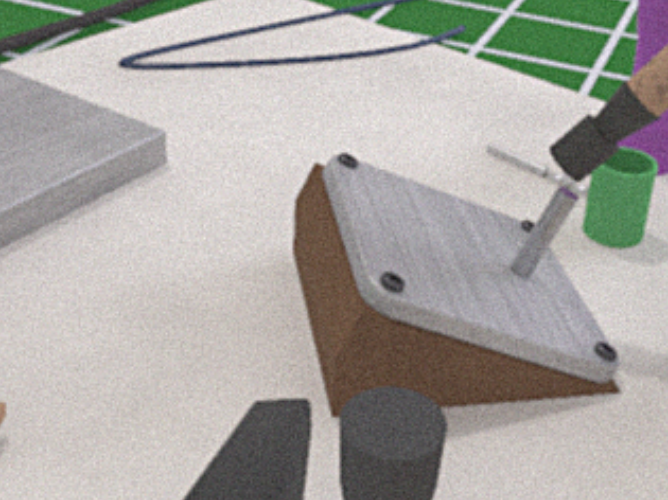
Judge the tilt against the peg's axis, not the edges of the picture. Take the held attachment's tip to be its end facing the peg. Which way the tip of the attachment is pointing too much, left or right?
It points too much to the left.
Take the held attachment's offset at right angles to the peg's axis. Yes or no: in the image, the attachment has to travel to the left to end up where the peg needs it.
No
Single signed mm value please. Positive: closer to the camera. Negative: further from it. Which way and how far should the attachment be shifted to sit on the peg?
-3.2
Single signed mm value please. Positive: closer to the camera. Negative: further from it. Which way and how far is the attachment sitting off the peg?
3.2
